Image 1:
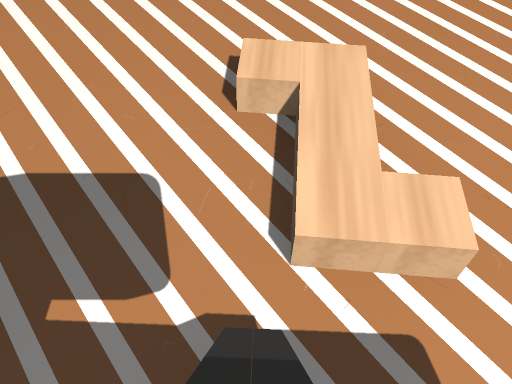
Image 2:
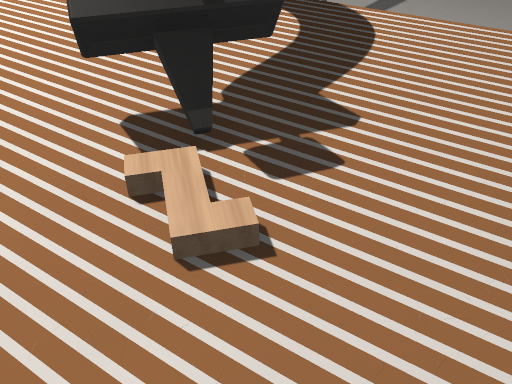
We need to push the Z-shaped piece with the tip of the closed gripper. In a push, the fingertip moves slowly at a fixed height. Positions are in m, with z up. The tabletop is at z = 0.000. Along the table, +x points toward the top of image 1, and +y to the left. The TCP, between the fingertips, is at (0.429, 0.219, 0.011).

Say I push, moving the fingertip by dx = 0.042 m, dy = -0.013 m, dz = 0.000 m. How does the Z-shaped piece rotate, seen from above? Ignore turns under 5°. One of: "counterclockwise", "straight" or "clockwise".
straight

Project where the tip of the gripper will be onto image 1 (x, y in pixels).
(298, 203)
